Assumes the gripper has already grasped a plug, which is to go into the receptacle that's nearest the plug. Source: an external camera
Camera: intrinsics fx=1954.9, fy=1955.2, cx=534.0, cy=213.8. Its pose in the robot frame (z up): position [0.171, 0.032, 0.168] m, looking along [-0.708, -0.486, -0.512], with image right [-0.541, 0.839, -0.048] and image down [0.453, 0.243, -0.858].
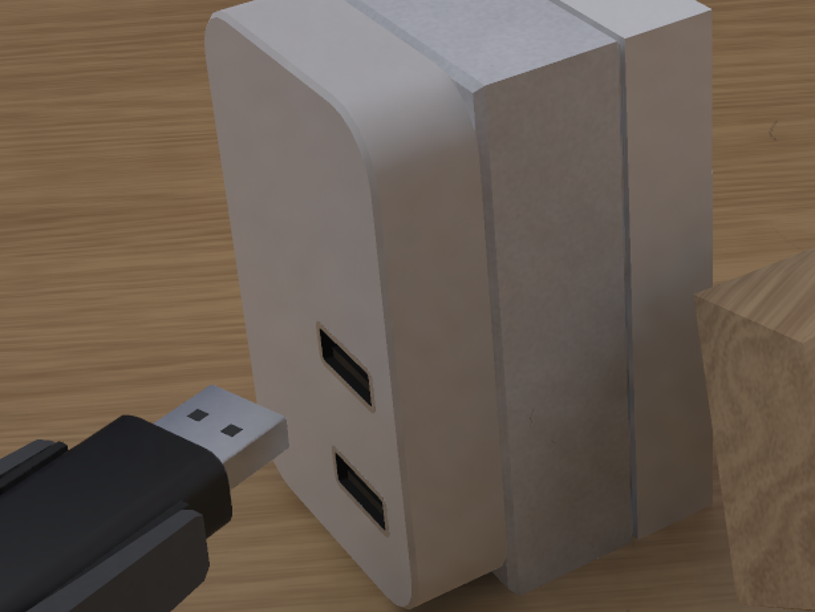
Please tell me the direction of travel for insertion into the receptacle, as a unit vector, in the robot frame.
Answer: [-0.91, 0.41, 0.00]

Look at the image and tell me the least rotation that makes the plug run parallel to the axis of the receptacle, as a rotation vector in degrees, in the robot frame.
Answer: [1, 2, -21]

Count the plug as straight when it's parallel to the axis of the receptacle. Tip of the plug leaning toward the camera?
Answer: No

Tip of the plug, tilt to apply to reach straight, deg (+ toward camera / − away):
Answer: 18°

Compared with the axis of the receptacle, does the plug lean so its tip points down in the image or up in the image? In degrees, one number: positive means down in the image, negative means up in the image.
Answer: -11

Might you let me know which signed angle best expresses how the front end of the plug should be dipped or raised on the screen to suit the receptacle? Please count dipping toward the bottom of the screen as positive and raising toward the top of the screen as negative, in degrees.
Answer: +11°

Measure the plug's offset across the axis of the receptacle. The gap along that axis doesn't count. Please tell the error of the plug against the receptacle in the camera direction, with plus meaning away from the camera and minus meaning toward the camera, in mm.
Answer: +1 mm

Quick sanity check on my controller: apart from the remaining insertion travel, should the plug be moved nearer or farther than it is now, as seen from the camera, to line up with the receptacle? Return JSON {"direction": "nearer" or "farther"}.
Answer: {"direction": "nearer"}

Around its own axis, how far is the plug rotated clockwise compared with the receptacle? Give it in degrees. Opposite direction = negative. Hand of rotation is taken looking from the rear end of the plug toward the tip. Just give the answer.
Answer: 0

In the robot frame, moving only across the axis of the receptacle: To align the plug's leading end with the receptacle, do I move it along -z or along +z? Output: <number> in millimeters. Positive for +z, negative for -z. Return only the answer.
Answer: 2

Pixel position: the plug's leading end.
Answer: [251, 414]

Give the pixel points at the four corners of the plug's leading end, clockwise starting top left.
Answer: [211, 382], [287, 415], [291, 447], [215, 413]

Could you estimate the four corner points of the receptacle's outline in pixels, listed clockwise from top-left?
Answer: [319, 326], [368, 374], [372, 407], [323, 359]

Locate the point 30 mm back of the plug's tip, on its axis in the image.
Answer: [55, 552]

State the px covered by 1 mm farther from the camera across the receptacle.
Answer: 2.9

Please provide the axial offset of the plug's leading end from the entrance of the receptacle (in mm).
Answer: 13 mm

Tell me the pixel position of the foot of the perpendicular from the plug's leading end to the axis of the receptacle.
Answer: [249, 404]

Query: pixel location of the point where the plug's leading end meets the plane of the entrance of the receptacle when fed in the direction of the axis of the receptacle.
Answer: [346, 376]

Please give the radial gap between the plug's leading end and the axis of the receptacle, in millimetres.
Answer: 2 mm
